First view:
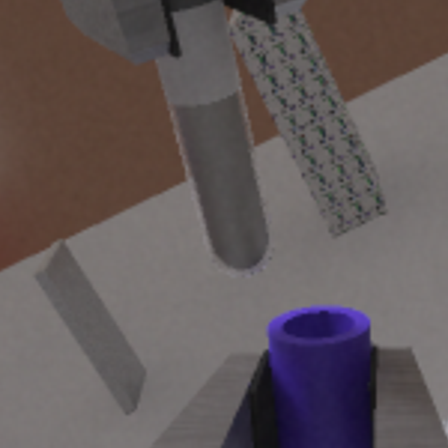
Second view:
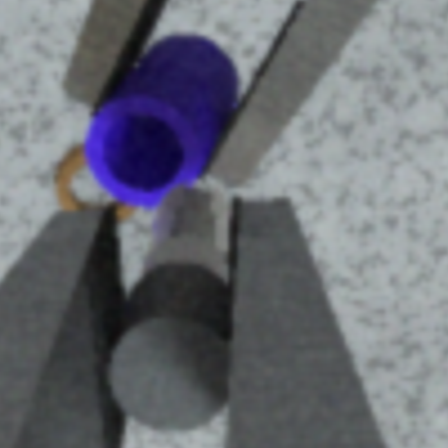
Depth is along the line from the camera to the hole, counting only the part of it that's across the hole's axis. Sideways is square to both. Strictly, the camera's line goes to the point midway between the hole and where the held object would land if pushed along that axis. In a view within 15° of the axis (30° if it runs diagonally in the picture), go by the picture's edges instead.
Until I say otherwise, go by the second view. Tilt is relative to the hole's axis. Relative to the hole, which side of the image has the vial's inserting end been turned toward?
Left
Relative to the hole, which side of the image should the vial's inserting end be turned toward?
Right
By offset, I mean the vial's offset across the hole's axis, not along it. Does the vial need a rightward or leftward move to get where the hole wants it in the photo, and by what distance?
Leftward, 8 mm
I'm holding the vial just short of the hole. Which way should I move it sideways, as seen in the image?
Left.
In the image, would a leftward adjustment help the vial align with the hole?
Yes
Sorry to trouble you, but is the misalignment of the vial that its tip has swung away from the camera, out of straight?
Yes
